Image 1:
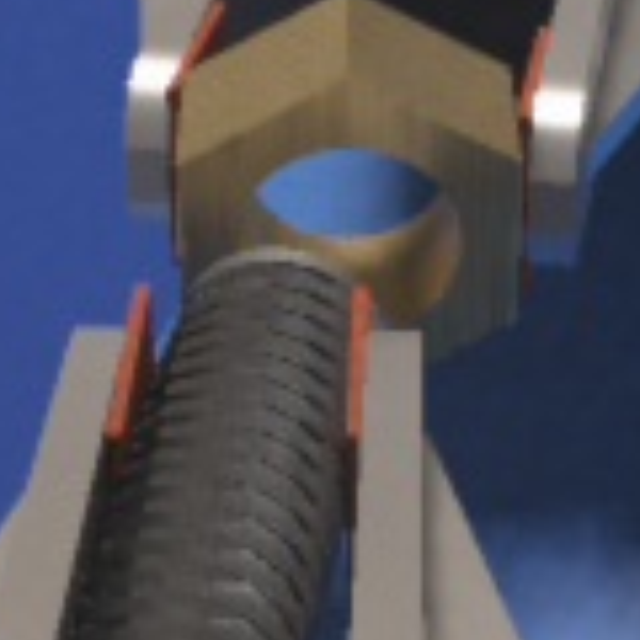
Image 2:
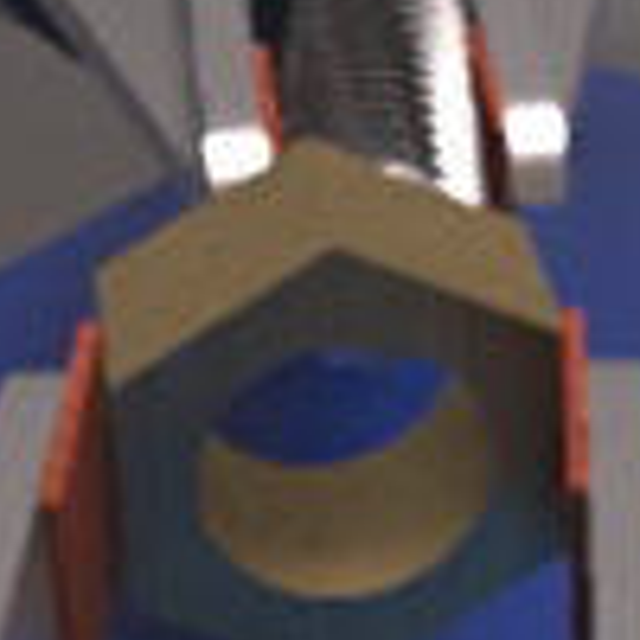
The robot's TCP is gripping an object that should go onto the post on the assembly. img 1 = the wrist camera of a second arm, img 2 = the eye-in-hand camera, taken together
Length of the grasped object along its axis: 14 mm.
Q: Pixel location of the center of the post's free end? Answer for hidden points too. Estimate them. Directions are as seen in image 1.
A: (286, 334)
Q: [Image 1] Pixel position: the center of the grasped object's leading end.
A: (349, 244)
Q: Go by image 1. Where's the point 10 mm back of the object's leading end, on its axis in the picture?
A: (349, 174)
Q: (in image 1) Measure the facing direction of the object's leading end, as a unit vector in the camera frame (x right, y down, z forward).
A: [0.05, 0.49, -0.87]
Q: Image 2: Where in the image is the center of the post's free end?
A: (371, 272)
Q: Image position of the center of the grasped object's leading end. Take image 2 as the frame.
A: (319, 350)
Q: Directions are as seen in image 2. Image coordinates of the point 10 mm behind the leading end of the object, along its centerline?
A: (340, 438)
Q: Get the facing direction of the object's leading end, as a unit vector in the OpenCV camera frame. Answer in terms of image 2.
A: [-0.22, -0.43, 0.87]
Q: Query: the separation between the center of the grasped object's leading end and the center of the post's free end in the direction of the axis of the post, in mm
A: 10.8
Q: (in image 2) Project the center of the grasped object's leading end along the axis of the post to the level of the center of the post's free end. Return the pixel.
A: (329, 261)
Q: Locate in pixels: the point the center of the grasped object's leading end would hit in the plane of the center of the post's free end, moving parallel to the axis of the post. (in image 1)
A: (322, 327)
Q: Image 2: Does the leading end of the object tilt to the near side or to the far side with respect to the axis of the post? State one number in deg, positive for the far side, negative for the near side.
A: +2
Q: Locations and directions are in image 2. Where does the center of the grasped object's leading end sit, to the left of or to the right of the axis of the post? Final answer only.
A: Left
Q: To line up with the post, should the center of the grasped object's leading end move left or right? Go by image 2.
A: Right
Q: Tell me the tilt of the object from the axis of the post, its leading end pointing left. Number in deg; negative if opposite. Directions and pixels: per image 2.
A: +10
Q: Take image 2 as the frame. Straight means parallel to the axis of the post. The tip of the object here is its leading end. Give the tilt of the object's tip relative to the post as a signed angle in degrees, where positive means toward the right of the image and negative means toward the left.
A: -10°
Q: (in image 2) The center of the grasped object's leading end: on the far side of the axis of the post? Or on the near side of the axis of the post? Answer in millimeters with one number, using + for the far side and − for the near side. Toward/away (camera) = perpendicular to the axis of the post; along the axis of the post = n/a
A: -0.5
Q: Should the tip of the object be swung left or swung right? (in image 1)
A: It should be swung left.
